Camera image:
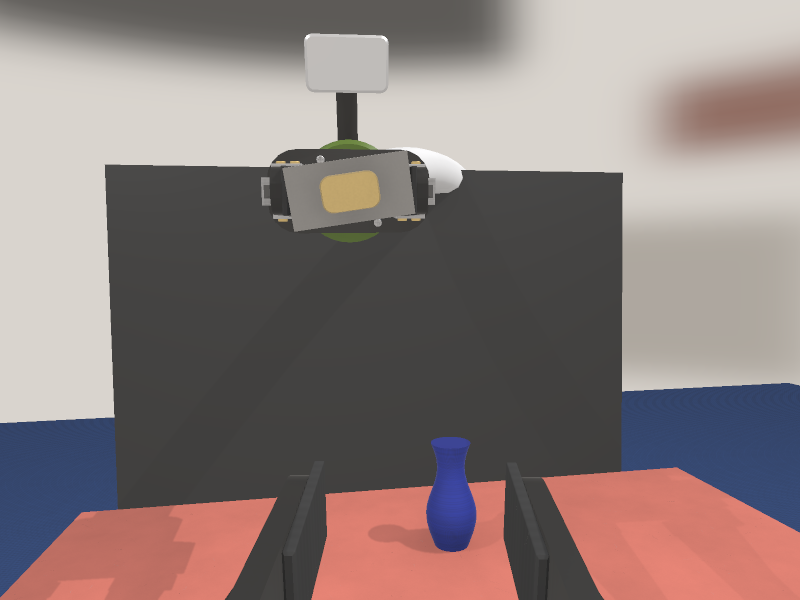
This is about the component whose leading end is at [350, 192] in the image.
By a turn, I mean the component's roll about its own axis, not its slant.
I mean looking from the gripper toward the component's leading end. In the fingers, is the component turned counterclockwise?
no

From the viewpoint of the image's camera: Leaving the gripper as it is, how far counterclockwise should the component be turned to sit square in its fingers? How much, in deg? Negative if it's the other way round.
-8

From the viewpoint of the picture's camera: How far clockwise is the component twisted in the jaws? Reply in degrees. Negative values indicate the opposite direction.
-8
